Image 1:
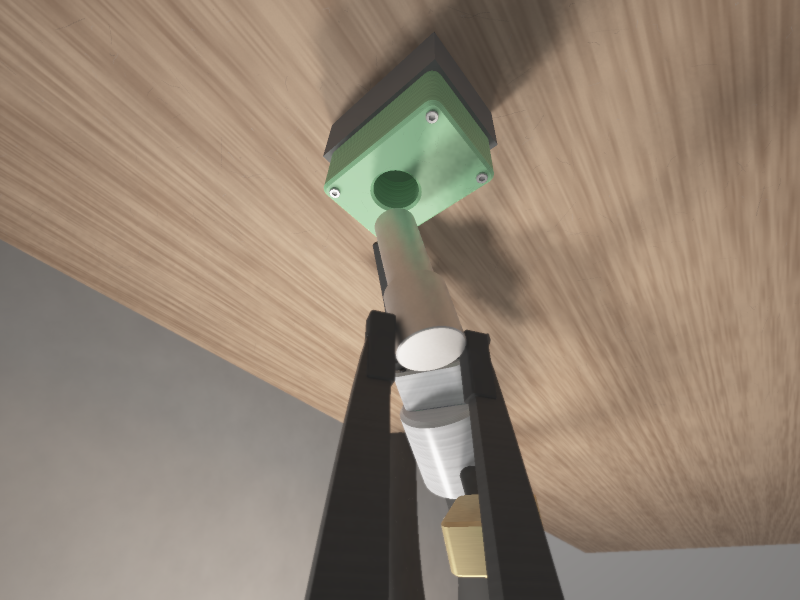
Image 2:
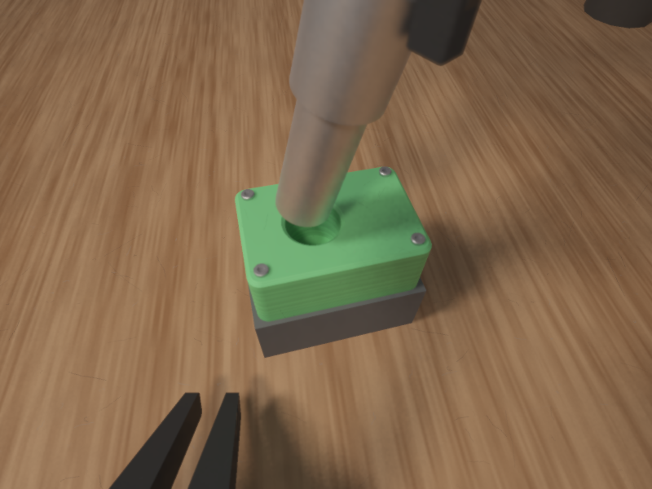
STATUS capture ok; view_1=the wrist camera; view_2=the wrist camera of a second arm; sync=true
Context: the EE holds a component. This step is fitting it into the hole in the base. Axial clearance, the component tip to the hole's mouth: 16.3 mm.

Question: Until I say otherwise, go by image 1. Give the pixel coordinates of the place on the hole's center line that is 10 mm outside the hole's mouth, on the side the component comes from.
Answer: (394, 205)

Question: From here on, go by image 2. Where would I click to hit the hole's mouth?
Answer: (312, 220)

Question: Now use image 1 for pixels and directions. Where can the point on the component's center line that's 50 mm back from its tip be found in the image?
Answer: (418, 303)

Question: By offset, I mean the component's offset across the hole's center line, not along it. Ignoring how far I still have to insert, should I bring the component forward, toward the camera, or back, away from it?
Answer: I should bring it forward.

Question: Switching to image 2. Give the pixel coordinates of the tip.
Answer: (303, 204)

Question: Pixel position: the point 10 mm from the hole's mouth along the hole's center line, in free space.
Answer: (312, 202)

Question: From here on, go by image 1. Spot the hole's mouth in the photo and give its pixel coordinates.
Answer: (395, 191)

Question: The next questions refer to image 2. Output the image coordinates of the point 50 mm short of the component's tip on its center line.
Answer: (345, 71)

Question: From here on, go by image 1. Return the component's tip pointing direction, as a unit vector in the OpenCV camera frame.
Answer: [-0.18, -0.72, 0.67]

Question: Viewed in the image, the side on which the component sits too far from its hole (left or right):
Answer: Right

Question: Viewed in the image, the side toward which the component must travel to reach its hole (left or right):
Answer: Left

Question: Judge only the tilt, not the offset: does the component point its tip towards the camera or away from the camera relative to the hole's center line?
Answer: Away

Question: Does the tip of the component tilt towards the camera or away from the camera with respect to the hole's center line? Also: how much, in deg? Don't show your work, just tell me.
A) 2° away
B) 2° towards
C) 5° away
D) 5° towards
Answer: C

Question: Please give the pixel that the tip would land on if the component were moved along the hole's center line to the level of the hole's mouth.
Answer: (396, 203)

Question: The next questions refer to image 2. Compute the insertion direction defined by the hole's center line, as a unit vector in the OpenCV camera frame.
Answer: [-0.02, 0.59, 0.81]

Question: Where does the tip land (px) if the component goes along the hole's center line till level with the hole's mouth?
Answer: (305, 233)

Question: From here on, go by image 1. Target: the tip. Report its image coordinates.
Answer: (395, 225)

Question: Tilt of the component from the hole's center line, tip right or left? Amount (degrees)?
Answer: Left, 13°

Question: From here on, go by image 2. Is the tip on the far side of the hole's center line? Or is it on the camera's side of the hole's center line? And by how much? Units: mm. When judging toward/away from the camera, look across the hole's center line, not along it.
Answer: Camera's side, 6.2 mm

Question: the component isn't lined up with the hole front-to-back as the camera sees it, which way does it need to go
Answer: back, away from the camera

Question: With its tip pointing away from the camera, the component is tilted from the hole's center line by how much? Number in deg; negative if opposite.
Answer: +3

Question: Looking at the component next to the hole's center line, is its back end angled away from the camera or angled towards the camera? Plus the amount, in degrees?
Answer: Towards, 3°
